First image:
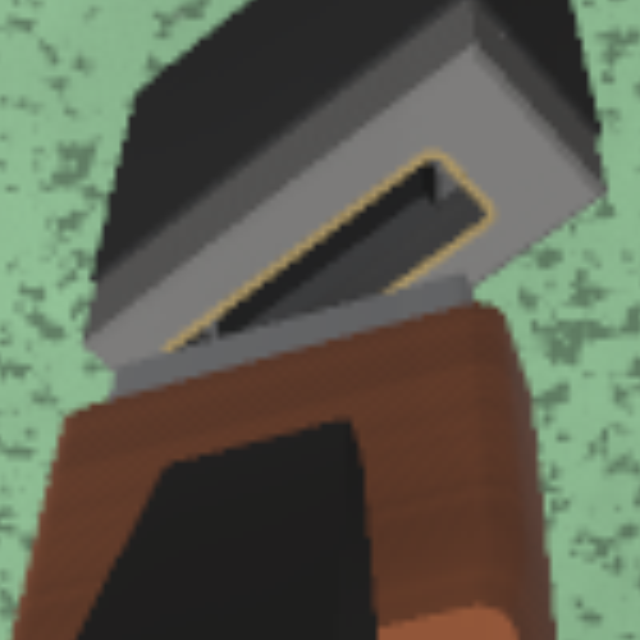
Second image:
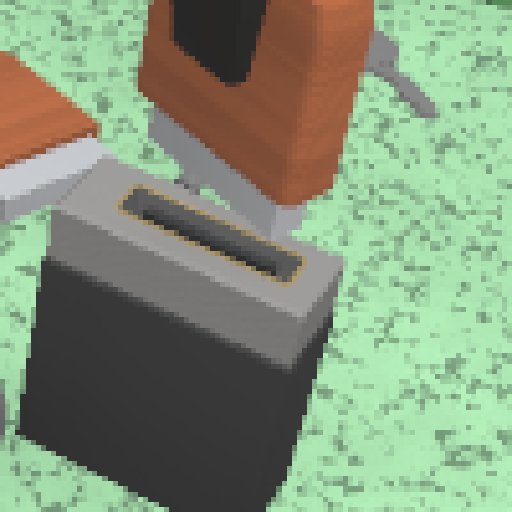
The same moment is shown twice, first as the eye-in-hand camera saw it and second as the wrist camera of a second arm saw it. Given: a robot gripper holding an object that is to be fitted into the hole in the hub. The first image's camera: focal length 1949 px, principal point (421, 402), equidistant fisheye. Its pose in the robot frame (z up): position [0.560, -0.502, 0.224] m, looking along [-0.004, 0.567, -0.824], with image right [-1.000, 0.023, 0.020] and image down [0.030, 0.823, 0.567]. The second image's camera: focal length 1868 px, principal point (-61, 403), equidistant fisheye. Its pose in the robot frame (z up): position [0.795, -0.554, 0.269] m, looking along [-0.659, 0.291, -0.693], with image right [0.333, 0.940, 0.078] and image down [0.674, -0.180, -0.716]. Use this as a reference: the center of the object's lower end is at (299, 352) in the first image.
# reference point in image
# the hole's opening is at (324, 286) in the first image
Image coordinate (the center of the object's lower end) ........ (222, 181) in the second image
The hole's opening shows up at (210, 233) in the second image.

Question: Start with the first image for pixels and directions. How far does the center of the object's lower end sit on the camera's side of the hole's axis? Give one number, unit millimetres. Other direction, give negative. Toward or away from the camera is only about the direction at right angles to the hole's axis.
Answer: 1.0

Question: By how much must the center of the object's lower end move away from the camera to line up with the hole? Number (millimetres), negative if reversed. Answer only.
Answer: 1.0

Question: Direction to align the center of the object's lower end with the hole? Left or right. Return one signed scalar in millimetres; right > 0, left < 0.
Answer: 2.1

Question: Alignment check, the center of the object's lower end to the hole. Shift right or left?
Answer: right

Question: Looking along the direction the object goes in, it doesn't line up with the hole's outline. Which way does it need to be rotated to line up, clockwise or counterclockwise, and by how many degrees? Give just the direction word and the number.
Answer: counterclockwise 22.5

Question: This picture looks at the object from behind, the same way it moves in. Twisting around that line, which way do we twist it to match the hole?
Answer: Counterclockwise.

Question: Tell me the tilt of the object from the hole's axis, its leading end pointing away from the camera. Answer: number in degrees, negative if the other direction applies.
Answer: 0.5

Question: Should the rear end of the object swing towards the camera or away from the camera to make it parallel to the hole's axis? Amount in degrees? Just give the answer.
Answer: 0.5° away
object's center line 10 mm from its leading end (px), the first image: (294, 414)
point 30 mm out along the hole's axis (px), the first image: (317, 468)
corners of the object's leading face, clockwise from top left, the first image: (113, 366), (465, 270), (488, 339), (143, 431)
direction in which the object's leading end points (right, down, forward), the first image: [-0.01, -0.56, 0.83]
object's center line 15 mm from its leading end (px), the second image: (237, 113)
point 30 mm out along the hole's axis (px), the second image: (240, 99)
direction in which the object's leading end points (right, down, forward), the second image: [-0.07, 0.71, 0.70]
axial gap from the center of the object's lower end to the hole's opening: 13.7 mm
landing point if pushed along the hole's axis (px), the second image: (209, 241)
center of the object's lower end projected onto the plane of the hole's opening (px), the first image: (303, 276)

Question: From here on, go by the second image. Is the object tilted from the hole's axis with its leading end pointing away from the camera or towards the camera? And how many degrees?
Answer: 0.8° away

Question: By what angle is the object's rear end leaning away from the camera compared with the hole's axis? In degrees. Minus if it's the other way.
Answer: -0.8
